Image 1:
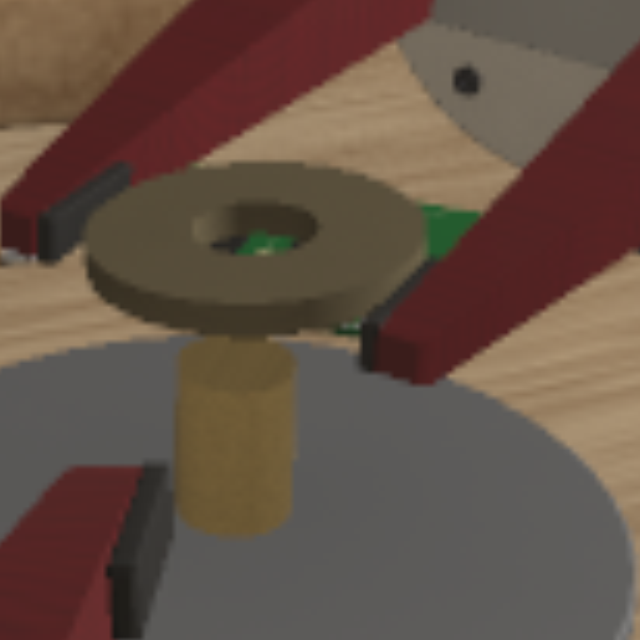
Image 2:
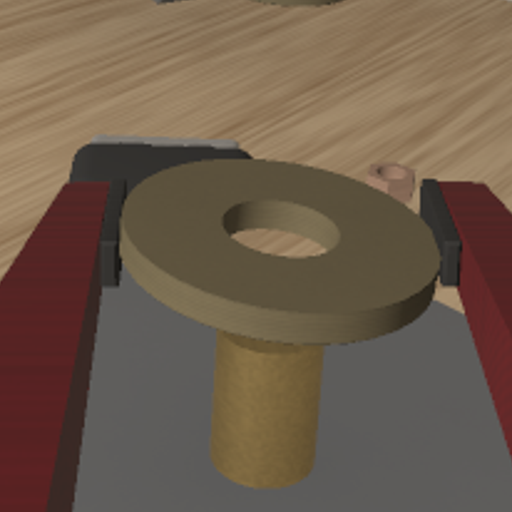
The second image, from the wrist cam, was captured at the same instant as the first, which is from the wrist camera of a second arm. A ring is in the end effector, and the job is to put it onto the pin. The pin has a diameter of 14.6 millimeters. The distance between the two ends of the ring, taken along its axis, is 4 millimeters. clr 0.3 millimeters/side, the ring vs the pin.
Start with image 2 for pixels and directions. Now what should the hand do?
Swing the ring's top 3.9° left, pivoting on its lower end. Shift the ring 4 mm to the far side. Then push it straight on.
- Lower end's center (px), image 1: [256, 260]
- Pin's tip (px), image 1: [236, 362]
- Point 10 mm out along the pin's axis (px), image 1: [238, 289]
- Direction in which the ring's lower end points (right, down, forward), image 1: [-0.02, 0.93, 0.38]
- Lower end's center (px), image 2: [276, 257]
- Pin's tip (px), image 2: [271, 324]
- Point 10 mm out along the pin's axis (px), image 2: [276, 257]
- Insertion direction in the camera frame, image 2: [-0.05, 0.96, 0.29]
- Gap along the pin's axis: 12 mm
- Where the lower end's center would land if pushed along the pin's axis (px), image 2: [270, 340]
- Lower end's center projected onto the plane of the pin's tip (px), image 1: [253, 349]
